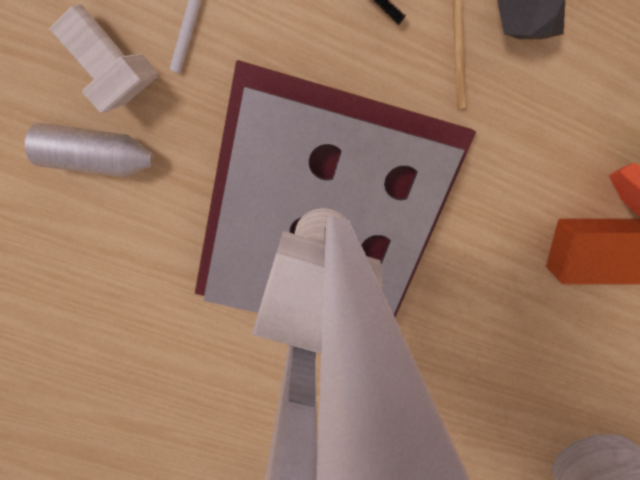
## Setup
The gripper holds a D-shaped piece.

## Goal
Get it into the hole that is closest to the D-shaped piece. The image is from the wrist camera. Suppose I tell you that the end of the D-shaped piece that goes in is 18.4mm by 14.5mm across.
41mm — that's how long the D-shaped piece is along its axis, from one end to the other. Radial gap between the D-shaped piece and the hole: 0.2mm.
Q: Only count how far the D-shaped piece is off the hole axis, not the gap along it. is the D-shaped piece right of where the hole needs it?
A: no
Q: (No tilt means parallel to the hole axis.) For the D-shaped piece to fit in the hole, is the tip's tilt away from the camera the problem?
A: No
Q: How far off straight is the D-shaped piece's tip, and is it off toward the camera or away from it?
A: 3°, toward the camera
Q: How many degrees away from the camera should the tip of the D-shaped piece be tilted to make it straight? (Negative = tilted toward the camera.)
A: 3°
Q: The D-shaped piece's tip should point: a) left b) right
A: a
